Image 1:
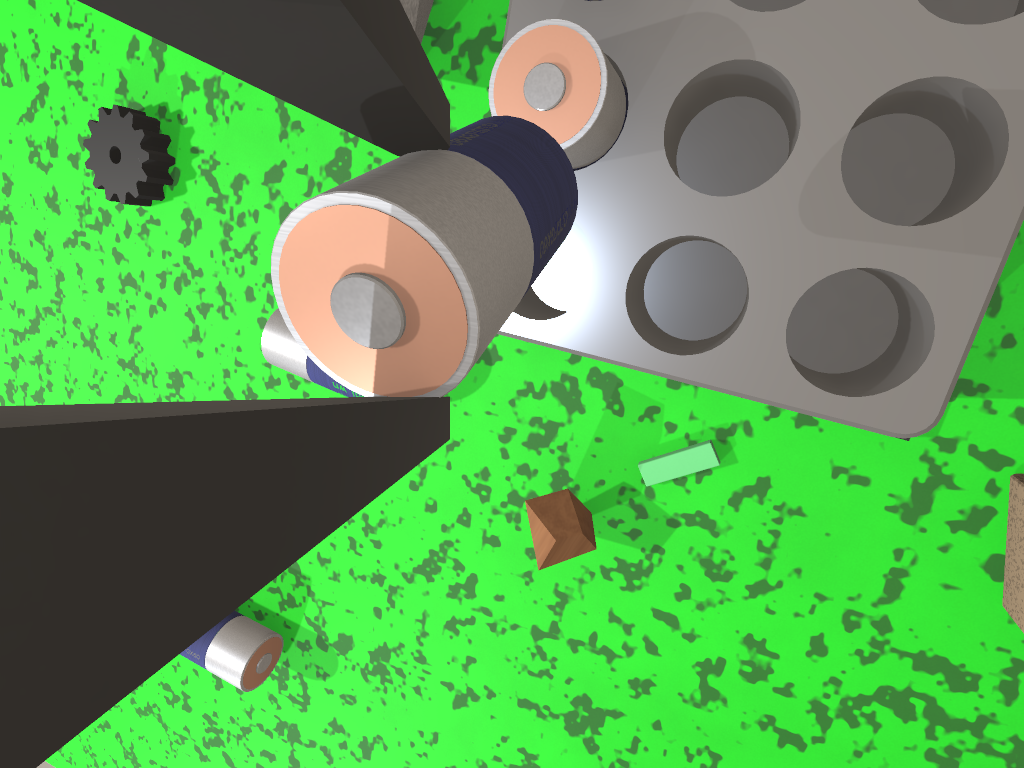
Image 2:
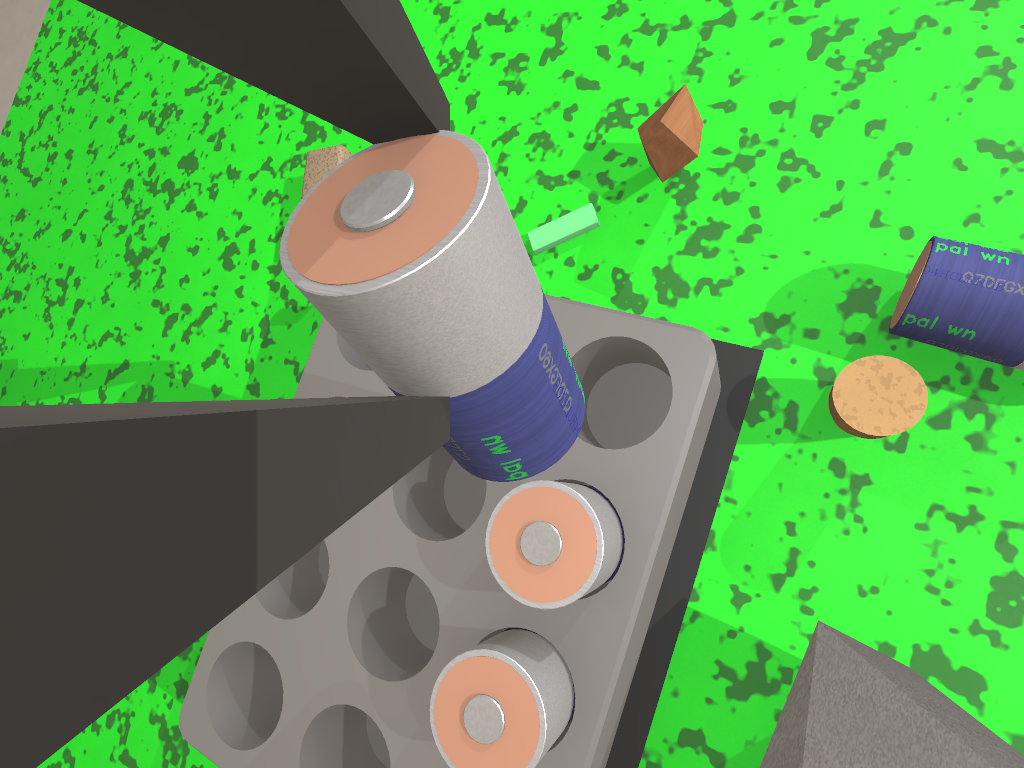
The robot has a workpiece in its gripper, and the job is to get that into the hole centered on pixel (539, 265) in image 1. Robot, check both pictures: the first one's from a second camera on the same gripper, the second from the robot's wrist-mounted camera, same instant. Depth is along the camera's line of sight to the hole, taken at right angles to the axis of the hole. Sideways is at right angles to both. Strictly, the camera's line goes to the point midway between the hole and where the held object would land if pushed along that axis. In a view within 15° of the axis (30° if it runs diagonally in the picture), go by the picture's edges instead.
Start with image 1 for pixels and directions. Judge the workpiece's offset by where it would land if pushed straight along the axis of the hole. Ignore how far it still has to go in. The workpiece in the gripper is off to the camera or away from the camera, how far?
To the camera, 7.8 mm.

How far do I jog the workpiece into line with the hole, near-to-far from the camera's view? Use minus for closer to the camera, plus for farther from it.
+7.8 mm

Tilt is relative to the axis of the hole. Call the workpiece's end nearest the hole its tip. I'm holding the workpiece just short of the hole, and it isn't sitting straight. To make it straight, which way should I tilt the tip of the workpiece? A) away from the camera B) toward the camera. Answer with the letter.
B

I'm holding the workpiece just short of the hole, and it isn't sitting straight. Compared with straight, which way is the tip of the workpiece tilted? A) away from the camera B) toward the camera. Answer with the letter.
A

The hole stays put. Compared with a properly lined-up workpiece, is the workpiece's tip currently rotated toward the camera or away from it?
The tip is rotated 5° away from the camera.

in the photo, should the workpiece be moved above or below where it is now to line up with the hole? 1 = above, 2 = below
2

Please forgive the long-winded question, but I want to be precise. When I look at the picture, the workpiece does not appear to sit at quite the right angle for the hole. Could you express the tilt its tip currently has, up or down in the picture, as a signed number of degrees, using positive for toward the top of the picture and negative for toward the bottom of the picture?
+20°
